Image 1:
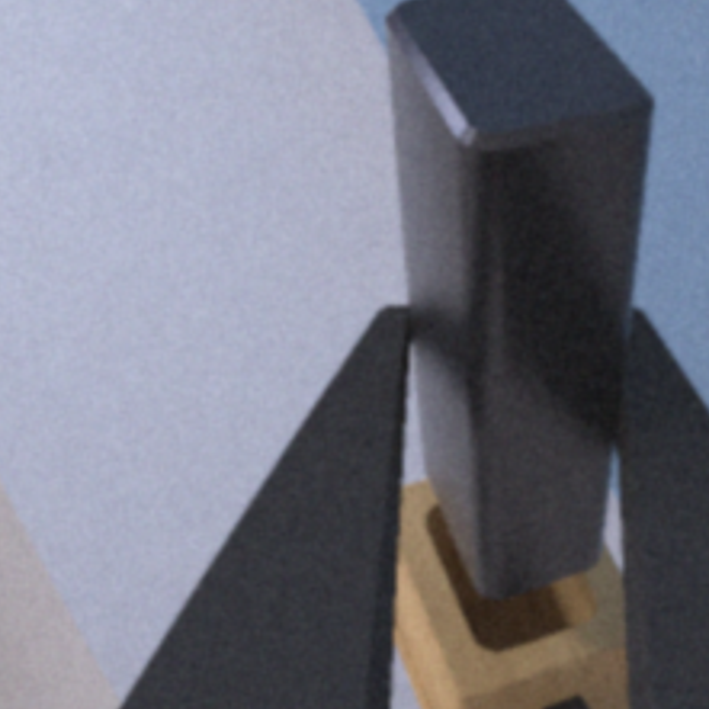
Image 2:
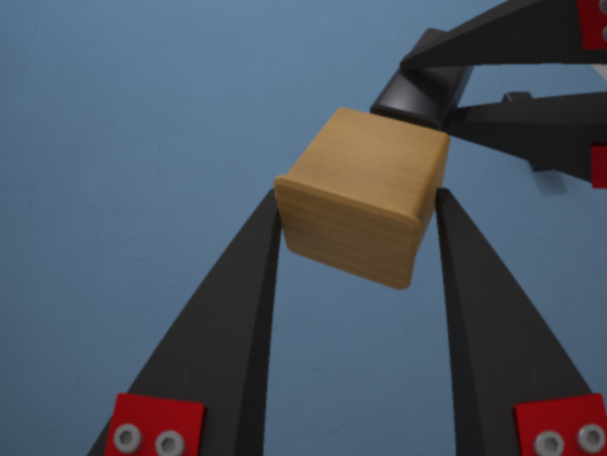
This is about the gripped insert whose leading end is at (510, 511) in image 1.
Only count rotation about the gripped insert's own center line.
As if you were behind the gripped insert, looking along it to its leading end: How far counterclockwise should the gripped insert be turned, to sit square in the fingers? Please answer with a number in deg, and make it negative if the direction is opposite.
-21.8
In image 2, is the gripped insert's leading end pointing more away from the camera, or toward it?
toward
